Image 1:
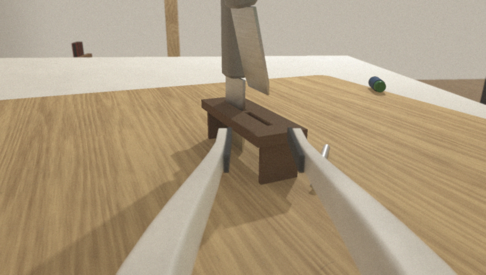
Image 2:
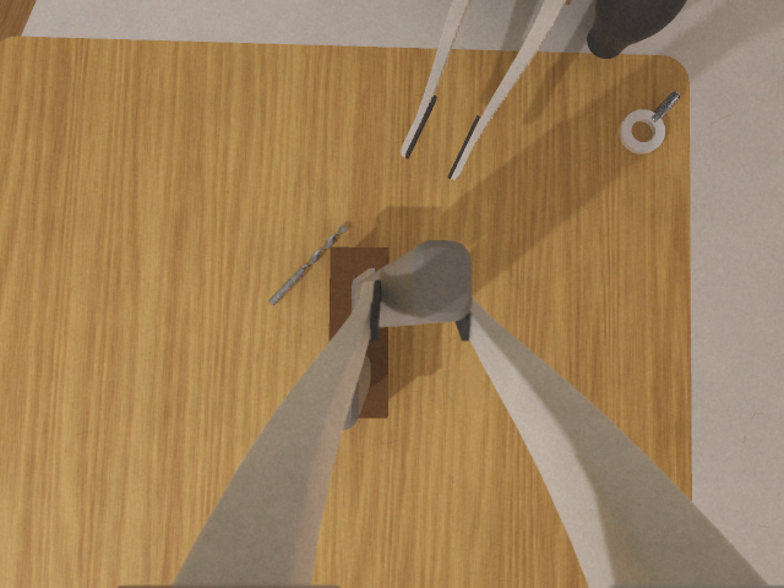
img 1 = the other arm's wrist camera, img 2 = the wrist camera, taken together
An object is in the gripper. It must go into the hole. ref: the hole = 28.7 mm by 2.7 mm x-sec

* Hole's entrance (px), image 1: [258, 118]
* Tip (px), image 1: [258, 90]
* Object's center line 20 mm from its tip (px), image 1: [252, 57]
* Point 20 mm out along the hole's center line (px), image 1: [258, 84]
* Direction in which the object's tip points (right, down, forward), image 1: [0.20, 0.87, 0.44]
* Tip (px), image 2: [352, 310]
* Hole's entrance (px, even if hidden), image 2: [358, 303]
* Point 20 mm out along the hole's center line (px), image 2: [356, 302]
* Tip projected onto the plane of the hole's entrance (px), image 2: [355, 311]
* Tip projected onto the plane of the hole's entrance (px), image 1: [257, 116]
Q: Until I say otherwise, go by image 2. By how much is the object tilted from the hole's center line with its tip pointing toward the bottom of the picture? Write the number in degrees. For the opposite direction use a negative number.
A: 1
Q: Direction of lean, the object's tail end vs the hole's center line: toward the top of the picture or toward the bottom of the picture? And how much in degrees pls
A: 1 deg up
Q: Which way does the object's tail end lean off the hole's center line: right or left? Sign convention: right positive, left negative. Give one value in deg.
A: 14
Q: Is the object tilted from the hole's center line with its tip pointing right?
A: No
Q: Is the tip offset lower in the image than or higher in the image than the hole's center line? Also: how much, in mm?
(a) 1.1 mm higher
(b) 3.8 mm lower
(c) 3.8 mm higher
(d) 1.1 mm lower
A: b
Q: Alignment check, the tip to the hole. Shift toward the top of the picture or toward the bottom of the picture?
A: Up
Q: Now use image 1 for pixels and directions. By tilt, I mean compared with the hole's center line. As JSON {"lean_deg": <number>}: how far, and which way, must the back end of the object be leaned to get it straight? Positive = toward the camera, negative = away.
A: {"lean_deg": -8}
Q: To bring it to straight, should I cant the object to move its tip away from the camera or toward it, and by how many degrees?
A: Tip toward the camera, 8°
